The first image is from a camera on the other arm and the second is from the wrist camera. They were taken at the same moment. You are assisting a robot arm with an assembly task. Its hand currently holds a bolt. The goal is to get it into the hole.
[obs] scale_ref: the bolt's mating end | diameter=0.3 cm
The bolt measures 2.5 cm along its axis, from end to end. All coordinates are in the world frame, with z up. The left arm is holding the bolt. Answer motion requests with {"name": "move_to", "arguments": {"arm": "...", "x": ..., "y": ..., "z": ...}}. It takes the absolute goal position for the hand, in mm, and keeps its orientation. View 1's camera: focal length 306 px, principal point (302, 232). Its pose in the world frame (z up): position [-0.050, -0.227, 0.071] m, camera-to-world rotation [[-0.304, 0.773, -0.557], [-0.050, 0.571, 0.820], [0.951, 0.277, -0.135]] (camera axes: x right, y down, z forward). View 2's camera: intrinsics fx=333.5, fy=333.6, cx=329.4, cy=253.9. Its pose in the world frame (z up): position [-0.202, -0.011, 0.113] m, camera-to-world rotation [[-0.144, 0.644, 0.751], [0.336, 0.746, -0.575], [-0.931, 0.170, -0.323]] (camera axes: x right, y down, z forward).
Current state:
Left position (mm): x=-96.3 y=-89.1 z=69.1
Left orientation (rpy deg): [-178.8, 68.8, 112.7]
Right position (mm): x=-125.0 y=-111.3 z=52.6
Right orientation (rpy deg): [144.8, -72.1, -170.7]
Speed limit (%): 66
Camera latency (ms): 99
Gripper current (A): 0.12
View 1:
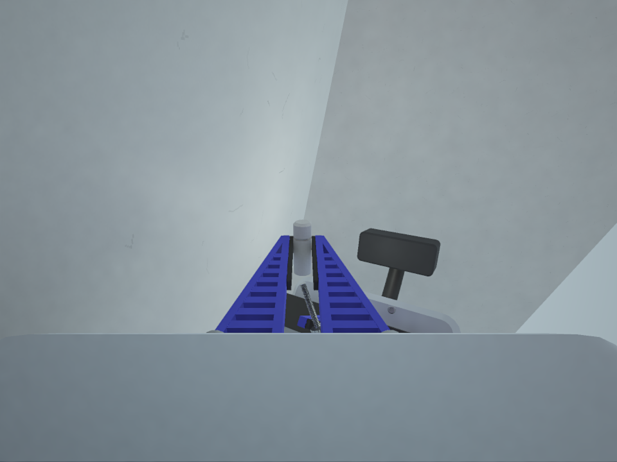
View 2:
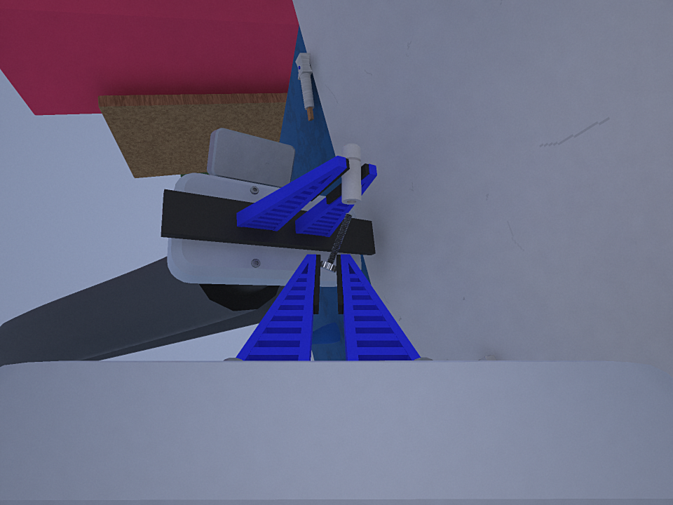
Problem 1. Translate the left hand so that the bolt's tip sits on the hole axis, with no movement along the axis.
{"name": "move_to", "arguments": {"arm": "left", "x": -97.7, "y": -88.1, "z": 68.7}}

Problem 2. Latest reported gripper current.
0.12 A
